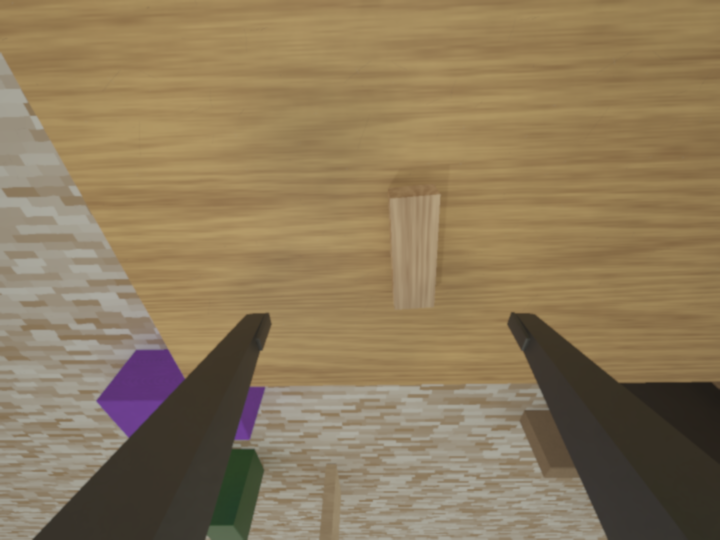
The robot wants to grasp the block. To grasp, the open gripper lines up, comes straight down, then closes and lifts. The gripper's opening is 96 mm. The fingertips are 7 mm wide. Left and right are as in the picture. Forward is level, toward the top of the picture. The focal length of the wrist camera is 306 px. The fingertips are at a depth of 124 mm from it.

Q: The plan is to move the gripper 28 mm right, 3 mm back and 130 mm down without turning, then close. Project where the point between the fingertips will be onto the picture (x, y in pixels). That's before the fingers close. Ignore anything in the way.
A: [413, 202]

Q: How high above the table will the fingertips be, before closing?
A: 12 mm

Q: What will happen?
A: It's held firmly, and lifts cleanly.
